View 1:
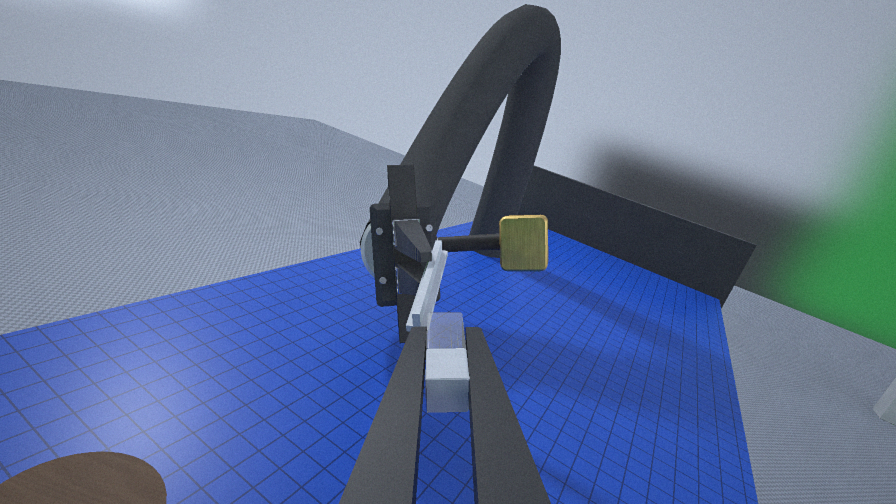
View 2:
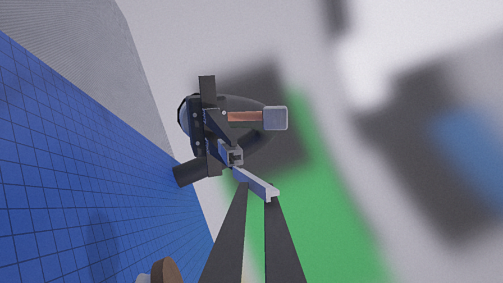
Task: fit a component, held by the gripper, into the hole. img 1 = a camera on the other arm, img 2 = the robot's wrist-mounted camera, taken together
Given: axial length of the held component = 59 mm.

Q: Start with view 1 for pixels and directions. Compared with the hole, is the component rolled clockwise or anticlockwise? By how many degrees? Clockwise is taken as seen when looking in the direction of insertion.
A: clockwise, 2°
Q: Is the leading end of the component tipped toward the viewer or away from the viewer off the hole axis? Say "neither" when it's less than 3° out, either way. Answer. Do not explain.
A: away
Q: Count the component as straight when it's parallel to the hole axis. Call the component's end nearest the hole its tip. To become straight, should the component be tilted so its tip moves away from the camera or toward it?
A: It should be tilted so its tip moves toward the camera.
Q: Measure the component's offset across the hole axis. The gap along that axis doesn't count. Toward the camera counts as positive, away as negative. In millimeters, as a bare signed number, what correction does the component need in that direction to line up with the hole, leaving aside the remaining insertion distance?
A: -1.2
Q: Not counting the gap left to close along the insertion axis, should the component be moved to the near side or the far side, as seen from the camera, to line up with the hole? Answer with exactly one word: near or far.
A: far
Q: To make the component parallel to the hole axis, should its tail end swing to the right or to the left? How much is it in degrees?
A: left, 8°
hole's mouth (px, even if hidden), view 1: (444, 326)
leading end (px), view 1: (416, 322)
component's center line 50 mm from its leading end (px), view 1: (436, 257)
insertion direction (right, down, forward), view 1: [0.03, 0.40, -0.91]
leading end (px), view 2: (237, 170)
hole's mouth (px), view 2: (235, 158)
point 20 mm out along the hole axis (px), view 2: (242, 167)
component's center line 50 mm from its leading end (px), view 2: (265, 189)
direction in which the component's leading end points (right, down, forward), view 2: [-0.37, -0.10, 0.93]
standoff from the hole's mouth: 0.7 mm
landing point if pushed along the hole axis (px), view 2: (237, 170)
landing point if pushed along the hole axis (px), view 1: (416, 323)
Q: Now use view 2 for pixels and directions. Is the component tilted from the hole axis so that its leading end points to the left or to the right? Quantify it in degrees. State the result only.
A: left, 4°
